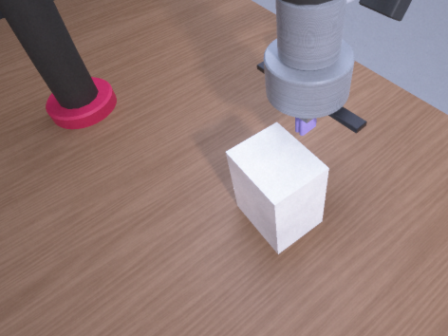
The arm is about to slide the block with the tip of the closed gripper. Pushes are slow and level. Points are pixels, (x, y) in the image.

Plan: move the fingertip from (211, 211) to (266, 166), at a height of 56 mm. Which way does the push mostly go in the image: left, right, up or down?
right

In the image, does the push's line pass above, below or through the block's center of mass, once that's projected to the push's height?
Above it

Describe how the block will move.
It slides, and turns clockwise by about 25° (seen from above).
